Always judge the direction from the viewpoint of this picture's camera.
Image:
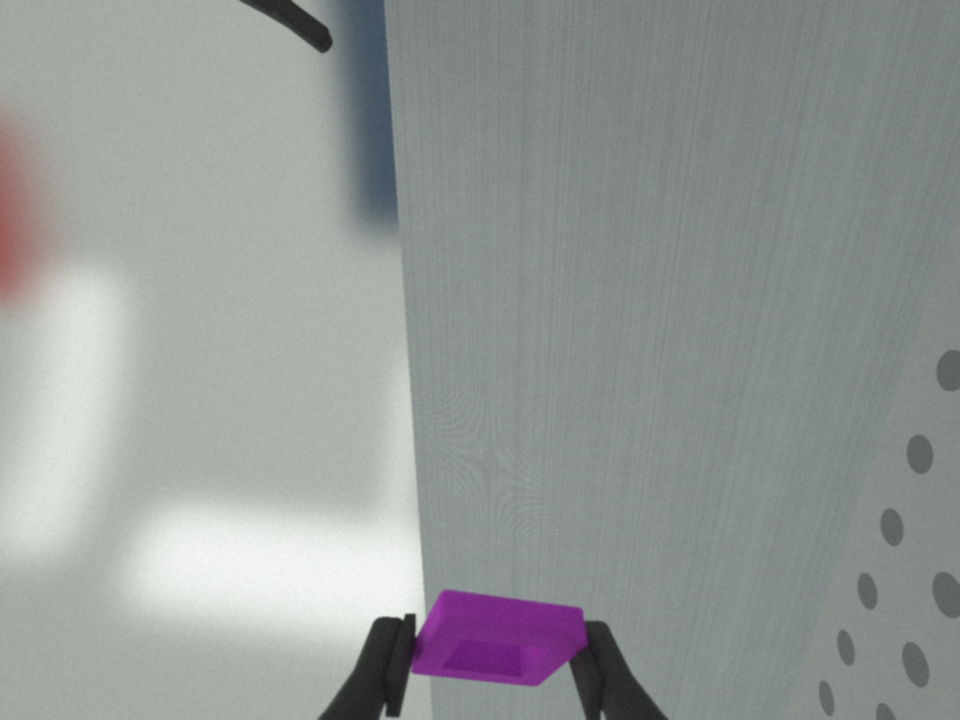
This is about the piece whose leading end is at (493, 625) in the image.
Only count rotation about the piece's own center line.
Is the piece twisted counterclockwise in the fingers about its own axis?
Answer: No
